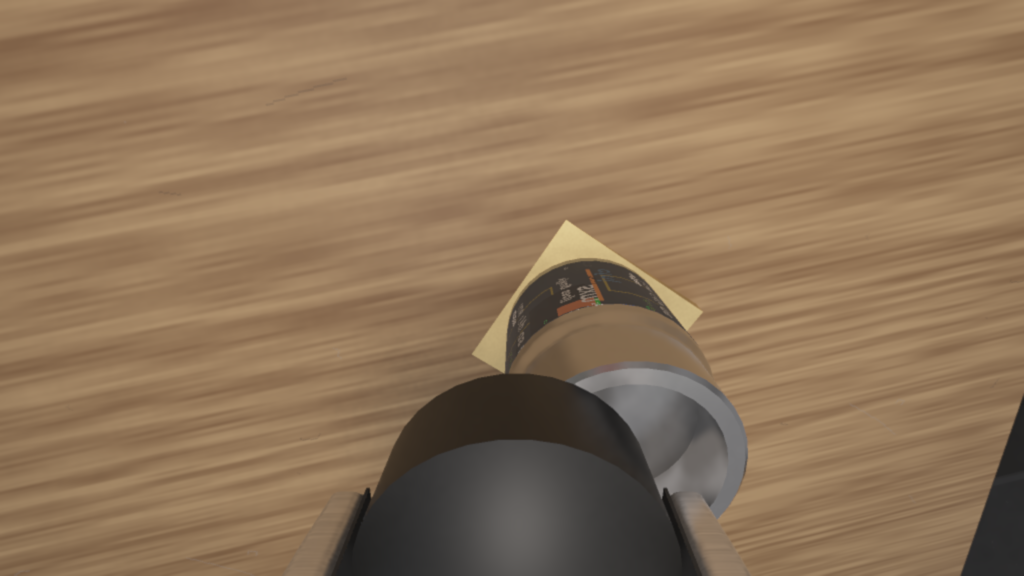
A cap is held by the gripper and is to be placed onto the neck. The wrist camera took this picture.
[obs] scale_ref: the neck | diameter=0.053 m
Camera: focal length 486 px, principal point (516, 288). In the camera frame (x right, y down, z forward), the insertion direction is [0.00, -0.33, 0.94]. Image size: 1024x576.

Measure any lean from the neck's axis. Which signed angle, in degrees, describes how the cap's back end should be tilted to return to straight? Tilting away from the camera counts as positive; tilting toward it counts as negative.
+2°
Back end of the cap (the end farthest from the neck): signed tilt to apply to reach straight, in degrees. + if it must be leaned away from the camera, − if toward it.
2°
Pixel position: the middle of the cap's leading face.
(517, 490)
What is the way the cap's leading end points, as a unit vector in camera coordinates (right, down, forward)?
[0.01, -0.29, 0.96]
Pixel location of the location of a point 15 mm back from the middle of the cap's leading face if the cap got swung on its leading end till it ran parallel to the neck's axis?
(517, 547)
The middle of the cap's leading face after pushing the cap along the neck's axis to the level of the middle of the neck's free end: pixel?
(517, 486)
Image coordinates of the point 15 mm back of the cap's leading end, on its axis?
(516, 544)
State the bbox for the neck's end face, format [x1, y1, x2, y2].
[515, 368, 744, 557]
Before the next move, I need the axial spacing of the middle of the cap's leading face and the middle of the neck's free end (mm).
1.4
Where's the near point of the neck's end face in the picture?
(618, 369)
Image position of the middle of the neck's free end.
(629, 470)
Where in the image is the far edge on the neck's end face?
(638, 556)
